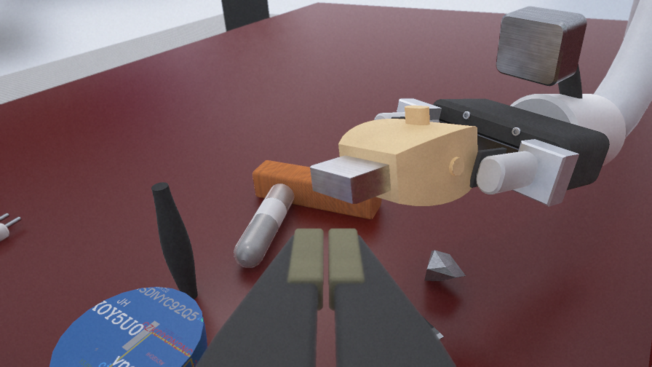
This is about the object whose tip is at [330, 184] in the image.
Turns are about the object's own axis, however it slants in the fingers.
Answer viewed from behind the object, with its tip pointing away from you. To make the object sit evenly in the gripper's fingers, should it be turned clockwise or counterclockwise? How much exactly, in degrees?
12 degrees counterclockwise
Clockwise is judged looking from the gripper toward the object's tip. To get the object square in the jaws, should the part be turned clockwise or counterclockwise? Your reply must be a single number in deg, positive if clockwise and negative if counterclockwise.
-12
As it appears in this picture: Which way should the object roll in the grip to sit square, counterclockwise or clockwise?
clockwise
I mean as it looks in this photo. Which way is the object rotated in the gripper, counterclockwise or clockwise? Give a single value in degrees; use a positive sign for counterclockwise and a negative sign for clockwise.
12
